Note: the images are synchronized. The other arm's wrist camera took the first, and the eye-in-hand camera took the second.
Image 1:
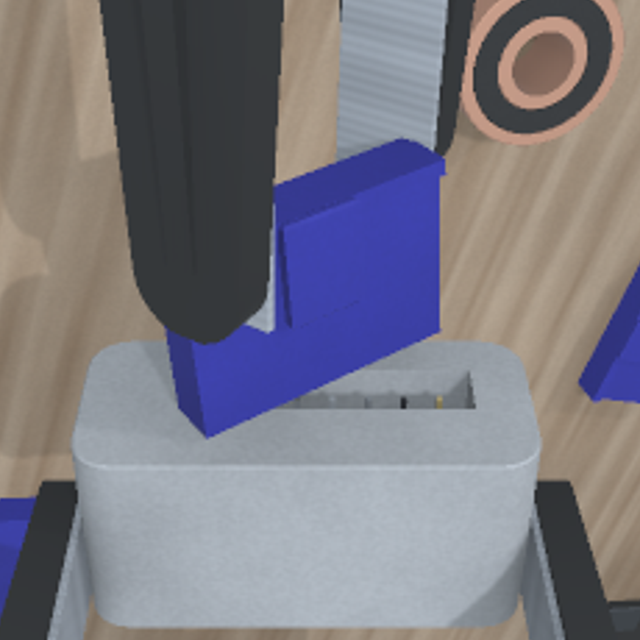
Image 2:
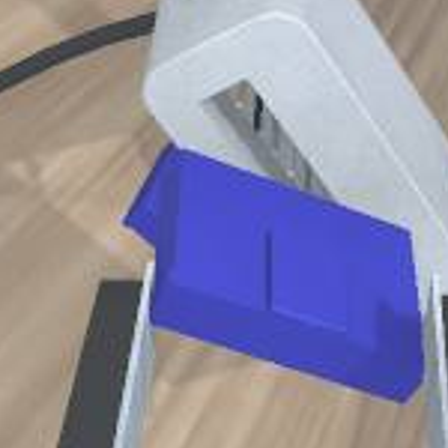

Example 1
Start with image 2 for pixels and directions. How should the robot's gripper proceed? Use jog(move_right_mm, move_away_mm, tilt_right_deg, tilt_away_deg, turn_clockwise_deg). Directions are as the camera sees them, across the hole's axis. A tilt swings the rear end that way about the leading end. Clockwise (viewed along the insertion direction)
jog(0.3, -2.9, -2, -3, 33)

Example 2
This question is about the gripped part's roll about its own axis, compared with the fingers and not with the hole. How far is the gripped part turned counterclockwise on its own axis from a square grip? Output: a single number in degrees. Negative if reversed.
-24.9
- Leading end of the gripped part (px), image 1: [313, 370]
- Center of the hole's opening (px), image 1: [332, 389]
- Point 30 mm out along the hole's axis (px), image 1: [336, 161]
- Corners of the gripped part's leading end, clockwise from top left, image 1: [178, 410], [407, 308], [440, 333], [206, 441]
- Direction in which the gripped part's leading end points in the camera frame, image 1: [0.07, 0.80, 0.59]
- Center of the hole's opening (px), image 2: [290, 182]
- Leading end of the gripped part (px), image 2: [287, 205]
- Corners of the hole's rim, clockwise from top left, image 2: [198, 102], [247, 78], [376, 255], [330, 275]
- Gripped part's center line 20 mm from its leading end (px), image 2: [290, 321]
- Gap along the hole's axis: 1 mm
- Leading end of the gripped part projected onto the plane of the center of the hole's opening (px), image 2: [288, 199]
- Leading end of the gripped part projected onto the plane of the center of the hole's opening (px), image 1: [313, 379]
